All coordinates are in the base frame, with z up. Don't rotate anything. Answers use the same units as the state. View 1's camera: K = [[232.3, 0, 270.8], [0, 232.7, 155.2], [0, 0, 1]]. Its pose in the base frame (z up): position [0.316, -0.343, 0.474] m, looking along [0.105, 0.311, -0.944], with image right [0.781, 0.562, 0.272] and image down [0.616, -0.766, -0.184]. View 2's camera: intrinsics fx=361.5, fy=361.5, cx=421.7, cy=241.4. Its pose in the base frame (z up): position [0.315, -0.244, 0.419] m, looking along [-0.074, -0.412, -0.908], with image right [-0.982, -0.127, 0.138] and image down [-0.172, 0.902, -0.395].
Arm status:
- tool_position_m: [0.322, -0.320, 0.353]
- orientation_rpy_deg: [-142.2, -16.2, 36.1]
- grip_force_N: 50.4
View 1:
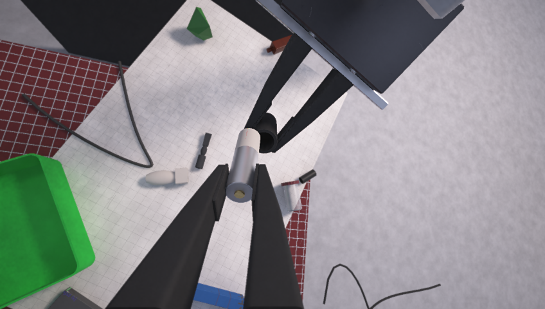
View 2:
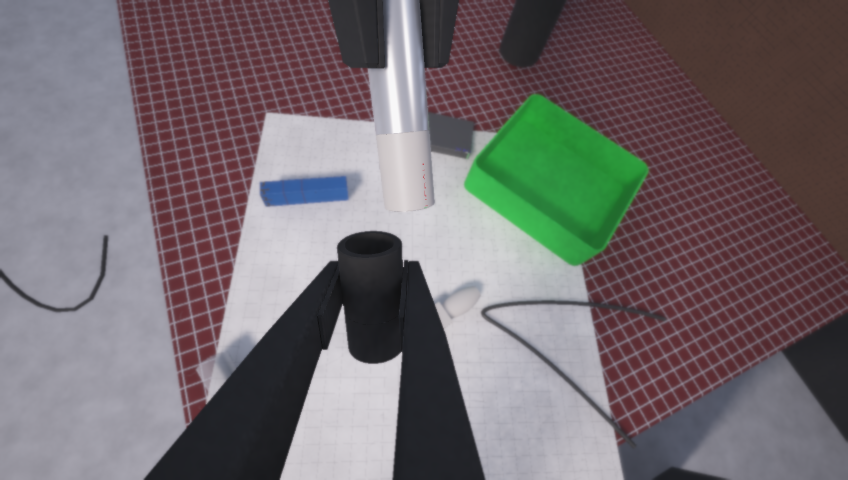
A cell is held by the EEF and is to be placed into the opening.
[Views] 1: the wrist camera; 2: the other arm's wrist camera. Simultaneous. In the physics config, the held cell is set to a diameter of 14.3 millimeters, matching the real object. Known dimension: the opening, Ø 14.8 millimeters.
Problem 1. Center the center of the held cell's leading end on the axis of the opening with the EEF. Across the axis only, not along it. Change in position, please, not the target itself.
[0.012, 0.000, -0.003]
